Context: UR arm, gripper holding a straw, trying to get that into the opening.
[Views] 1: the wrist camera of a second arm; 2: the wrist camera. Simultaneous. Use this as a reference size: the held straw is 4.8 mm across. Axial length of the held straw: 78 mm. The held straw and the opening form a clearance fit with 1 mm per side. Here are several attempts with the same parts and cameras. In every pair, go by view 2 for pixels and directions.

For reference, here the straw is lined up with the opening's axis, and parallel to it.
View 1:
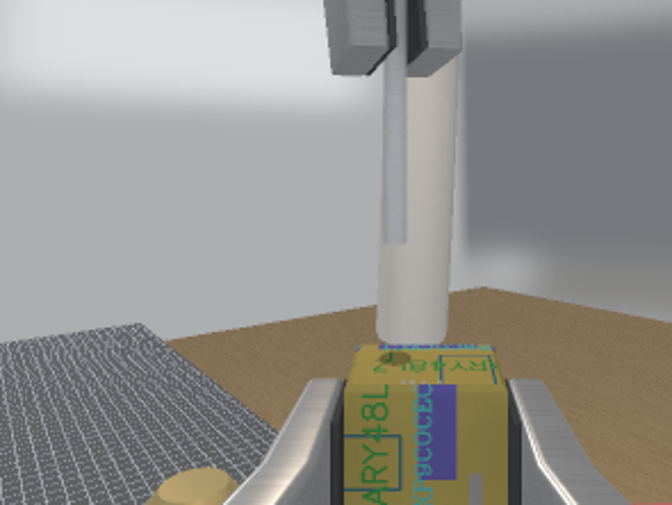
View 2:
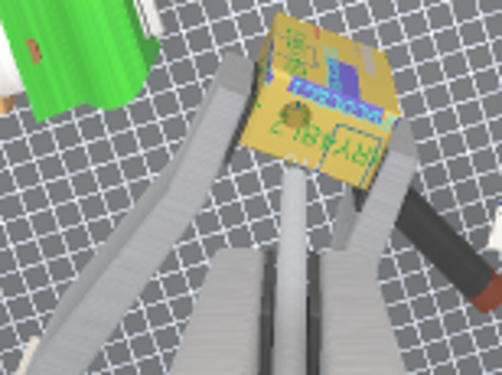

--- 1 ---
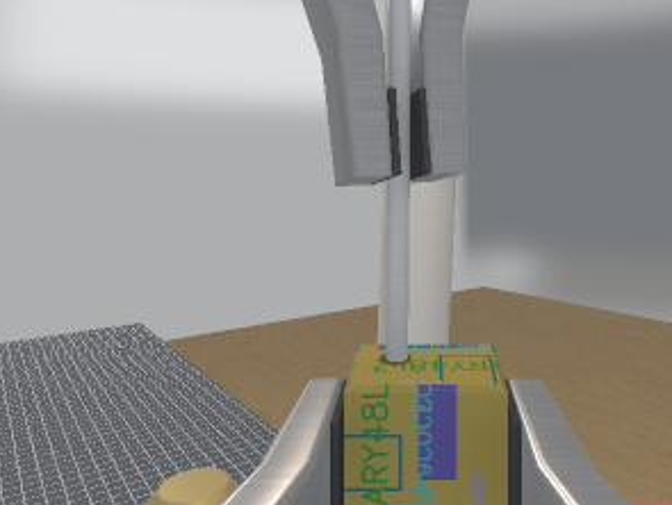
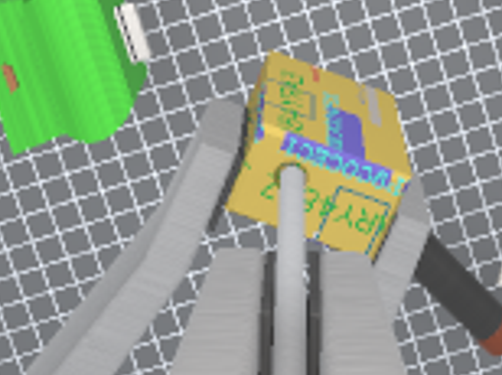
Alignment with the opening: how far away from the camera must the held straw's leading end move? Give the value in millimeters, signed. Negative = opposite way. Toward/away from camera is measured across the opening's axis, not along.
0
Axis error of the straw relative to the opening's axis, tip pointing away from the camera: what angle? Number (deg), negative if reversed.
0
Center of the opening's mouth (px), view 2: [290, 177]
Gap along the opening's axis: 0 mm

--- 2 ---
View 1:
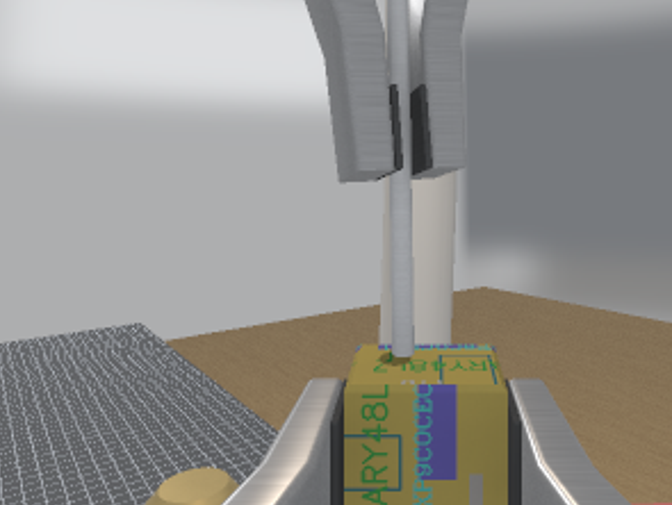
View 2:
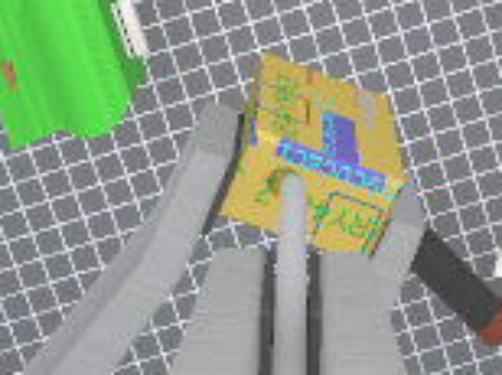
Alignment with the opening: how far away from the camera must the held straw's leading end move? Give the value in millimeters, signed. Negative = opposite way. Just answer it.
0
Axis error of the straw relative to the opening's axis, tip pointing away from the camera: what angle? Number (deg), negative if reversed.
4
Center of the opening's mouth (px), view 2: [284, 182]
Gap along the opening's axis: 1 mm

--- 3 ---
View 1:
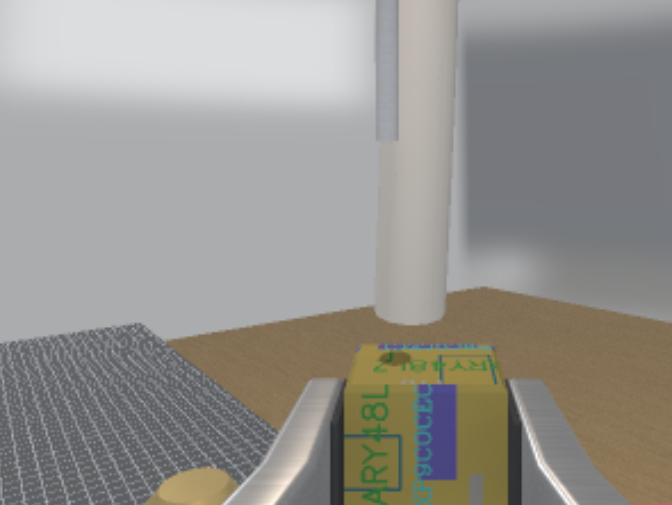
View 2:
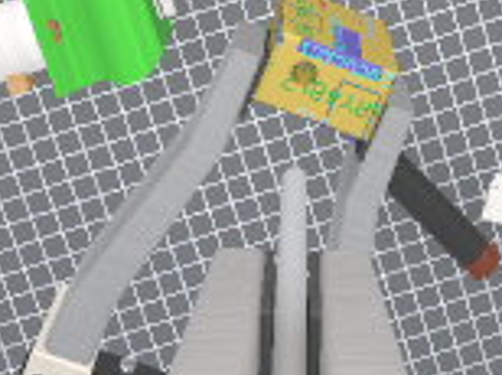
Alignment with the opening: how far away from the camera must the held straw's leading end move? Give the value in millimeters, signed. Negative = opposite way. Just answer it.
0
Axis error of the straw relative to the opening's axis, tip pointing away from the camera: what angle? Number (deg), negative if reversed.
0
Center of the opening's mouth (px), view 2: [304, 73]
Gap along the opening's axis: 46 mm
